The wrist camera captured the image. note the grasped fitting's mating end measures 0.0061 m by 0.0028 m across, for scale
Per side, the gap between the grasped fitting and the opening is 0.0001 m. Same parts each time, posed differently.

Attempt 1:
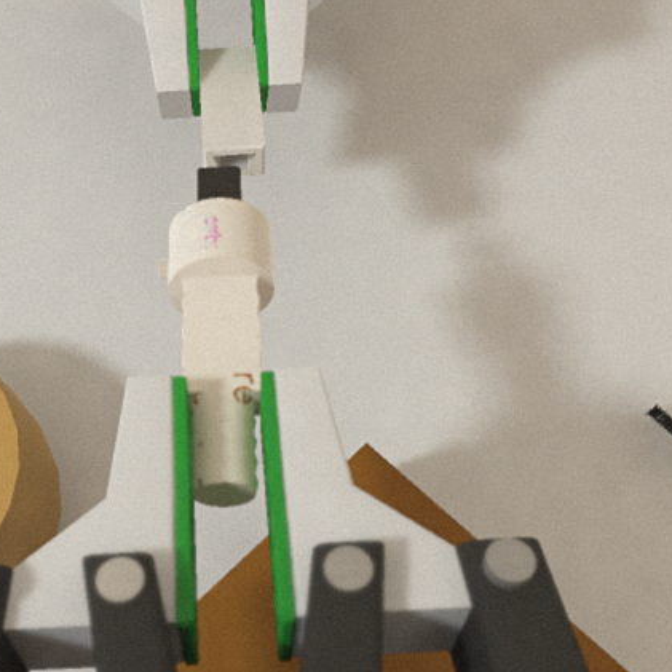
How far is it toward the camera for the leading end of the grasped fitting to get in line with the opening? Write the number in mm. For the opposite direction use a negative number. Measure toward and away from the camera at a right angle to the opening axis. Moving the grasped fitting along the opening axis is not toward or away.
-3.5

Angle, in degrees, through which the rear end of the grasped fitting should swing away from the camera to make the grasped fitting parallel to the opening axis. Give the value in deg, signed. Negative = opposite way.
1

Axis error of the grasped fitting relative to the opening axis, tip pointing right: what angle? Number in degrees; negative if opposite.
2

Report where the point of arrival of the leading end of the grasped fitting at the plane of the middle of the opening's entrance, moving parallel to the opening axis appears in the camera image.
(217, 144)

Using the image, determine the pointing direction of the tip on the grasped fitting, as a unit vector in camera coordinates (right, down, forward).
[0.00, -0.84, 0.55]

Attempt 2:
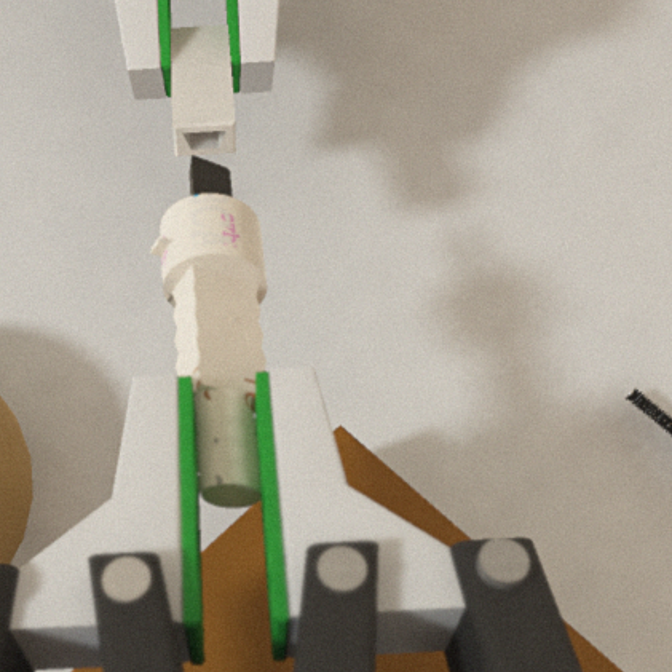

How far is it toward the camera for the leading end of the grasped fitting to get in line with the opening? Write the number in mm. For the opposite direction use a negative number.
-1.5

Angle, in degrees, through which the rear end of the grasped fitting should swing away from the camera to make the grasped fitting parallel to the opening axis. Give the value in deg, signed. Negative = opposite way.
-2

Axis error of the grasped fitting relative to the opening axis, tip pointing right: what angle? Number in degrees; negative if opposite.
-1

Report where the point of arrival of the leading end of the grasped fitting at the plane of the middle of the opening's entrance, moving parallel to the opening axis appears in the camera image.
(204, 132)

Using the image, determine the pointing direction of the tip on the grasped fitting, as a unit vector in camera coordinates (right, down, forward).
[-0.05, -0.85, 0.53]

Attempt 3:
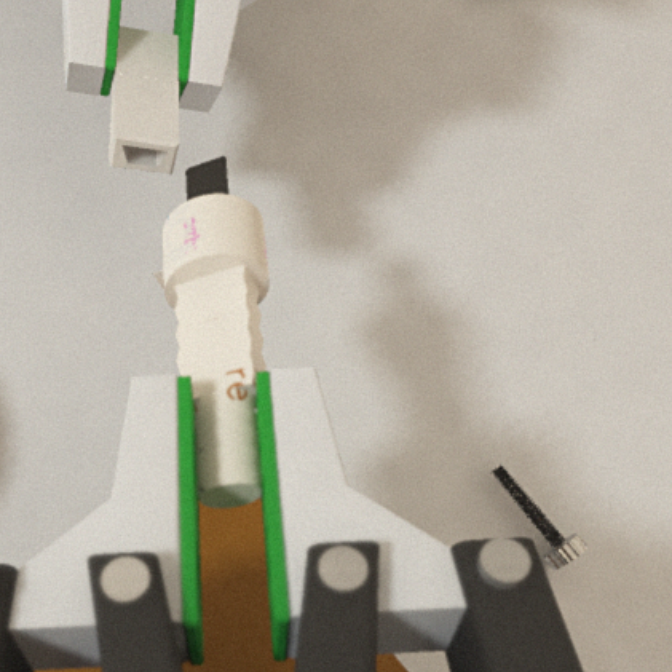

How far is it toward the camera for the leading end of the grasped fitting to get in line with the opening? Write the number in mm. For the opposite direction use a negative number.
1.7

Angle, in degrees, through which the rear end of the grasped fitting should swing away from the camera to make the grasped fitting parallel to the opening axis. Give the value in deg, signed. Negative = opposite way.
1

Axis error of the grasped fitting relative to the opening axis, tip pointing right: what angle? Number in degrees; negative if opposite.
-1

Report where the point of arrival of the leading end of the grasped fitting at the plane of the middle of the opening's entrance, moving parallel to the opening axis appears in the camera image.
(209, 165)

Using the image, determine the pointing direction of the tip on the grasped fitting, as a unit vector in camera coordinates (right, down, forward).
[-0.04, -0.85, 0.53]

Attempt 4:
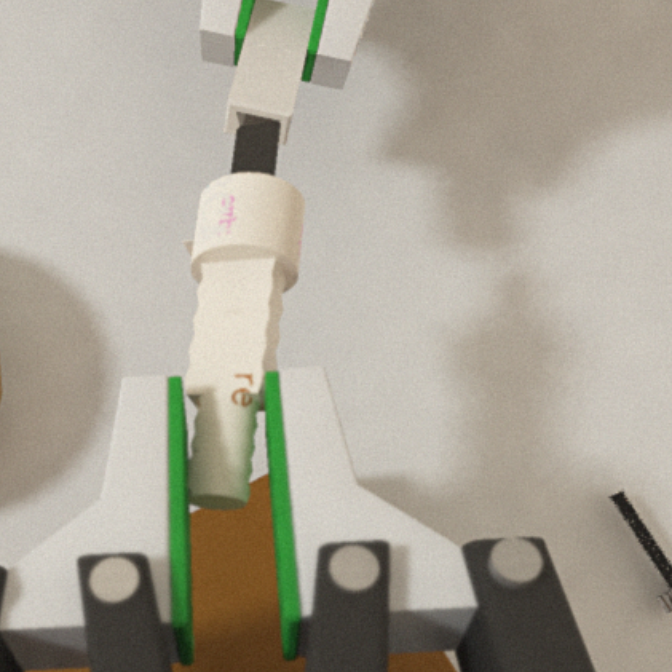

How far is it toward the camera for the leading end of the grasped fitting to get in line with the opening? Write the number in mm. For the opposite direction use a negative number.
-3.3

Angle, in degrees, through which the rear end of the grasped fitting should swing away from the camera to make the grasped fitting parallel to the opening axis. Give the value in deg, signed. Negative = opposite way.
-9

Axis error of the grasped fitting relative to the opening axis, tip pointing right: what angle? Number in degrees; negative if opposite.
-6

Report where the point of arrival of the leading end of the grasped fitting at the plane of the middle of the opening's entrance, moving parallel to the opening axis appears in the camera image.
(267, 107)

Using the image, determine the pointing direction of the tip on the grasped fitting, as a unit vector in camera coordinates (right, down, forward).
[0.12, -0.92, 0.36]

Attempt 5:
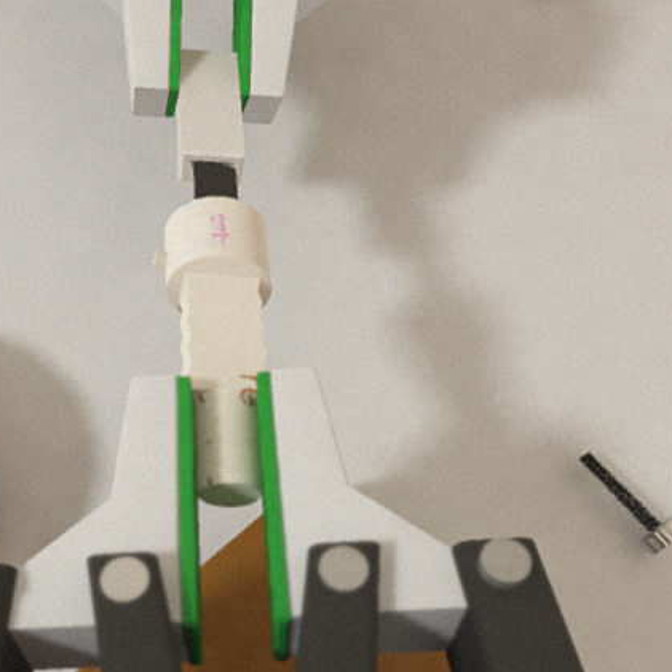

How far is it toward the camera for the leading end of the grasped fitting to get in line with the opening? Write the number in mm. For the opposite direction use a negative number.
-1.5

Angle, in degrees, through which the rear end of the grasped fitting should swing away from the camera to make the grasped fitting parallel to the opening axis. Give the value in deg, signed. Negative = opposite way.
0

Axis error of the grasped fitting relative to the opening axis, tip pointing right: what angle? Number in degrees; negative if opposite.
0

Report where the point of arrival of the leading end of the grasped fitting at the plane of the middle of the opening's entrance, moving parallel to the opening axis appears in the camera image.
(212, 161)

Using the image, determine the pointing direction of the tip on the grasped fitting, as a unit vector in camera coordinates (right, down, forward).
[-0.03, -0.84, 0.54]

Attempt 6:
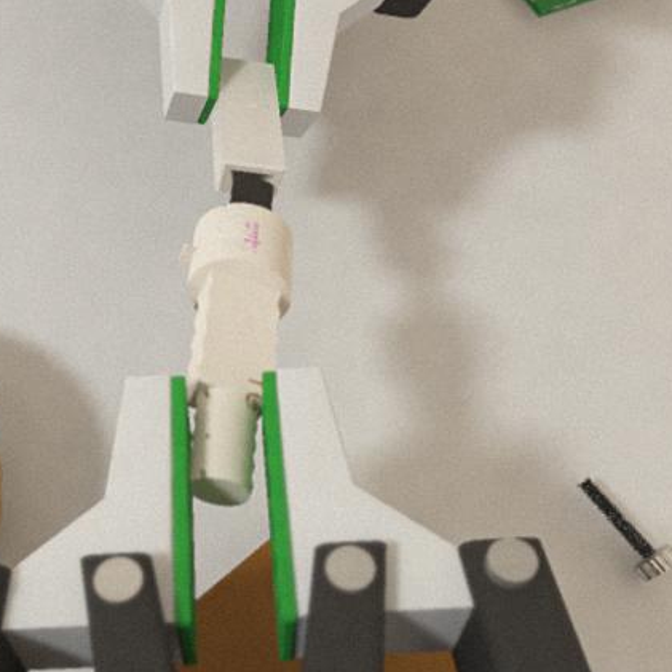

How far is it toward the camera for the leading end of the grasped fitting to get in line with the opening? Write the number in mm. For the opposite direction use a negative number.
0.0

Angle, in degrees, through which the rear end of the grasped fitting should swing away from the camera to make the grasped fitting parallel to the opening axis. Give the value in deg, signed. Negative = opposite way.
3

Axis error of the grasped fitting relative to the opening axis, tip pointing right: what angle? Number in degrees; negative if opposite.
7

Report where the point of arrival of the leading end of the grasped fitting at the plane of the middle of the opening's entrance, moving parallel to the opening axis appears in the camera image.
(250, 180)

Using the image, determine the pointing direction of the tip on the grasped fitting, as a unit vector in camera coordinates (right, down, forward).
[0.09, -0.81, 0.58]
